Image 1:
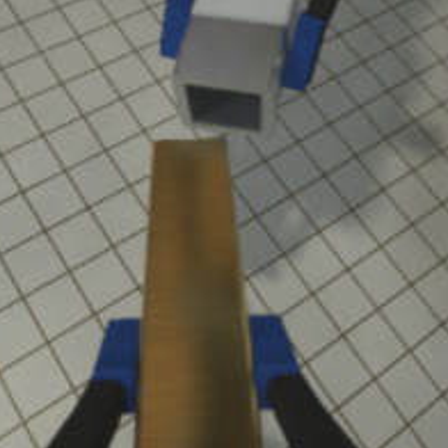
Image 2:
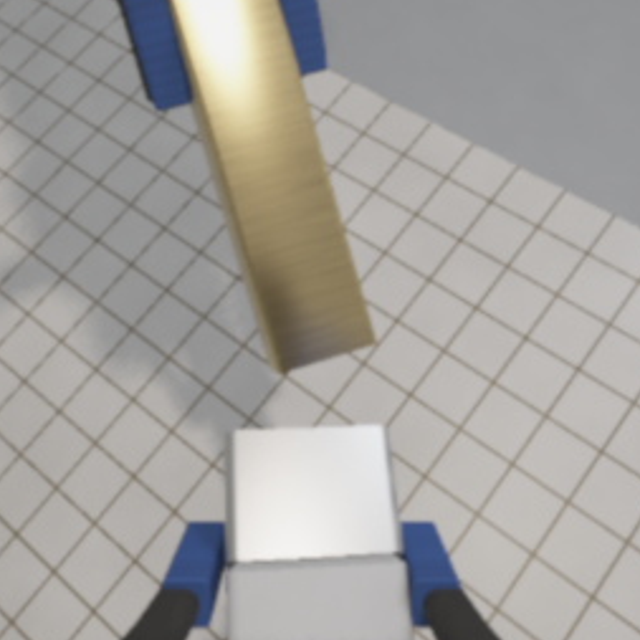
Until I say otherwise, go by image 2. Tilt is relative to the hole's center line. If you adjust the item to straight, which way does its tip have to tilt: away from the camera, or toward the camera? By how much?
Toward the camera, 31 degrees
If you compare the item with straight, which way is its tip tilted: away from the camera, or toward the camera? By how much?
Away from the camera, 31 degrees
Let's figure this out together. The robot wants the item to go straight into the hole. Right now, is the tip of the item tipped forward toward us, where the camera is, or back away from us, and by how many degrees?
Back away from us, 31 degrees.
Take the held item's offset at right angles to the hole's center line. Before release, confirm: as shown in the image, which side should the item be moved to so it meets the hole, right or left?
Left
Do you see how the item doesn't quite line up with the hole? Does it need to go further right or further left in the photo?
It needs to go further left.
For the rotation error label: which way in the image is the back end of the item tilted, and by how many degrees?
Left, 12°
